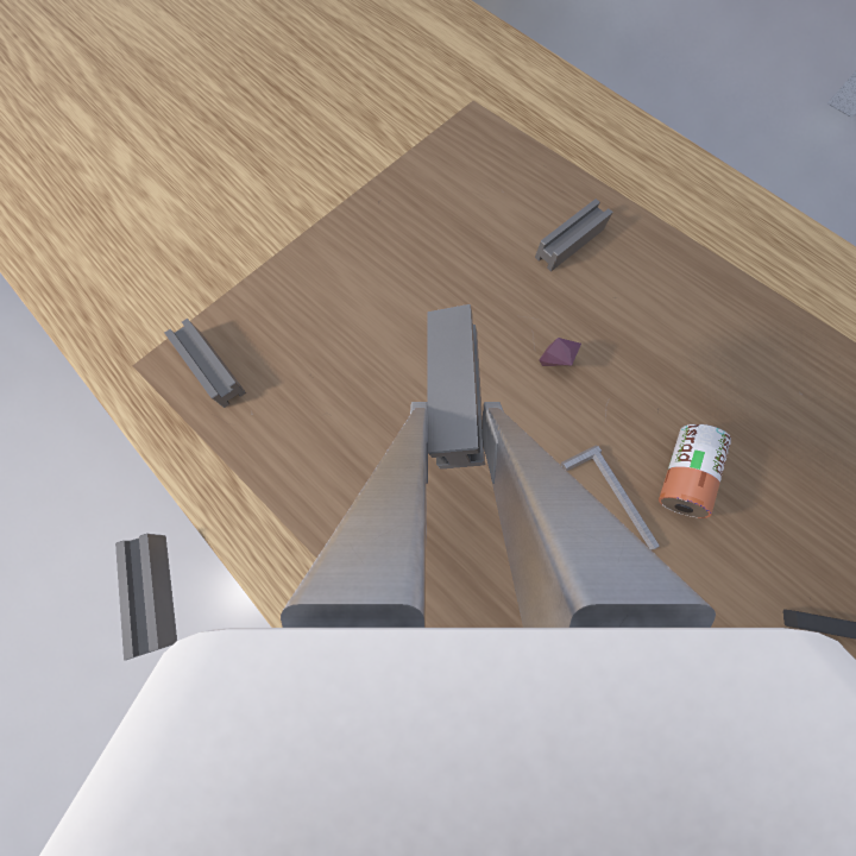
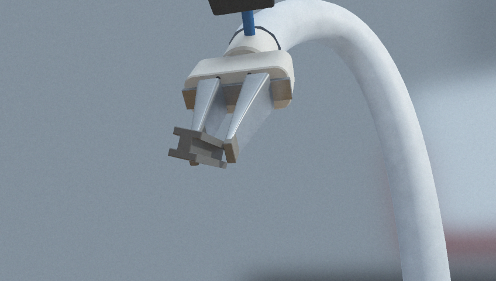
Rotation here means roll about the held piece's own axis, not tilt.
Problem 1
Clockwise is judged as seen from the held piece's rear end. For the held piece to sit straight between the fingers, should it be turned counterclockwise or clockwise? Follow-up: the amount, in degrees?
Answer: clockwise, 15°
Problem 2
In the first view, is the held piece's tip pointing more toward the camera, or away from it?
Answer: away
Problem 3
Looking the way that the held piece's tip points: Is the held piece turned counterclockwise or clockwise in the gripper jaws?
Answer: counterclockwise
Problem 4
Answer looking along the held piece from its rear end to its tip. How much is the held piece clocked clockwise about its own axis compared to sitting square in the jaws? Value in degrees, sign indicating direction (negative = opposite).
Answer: -15
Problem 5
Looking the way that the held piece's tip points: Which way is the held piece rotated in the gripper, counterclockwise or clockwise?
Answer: counterclockwise
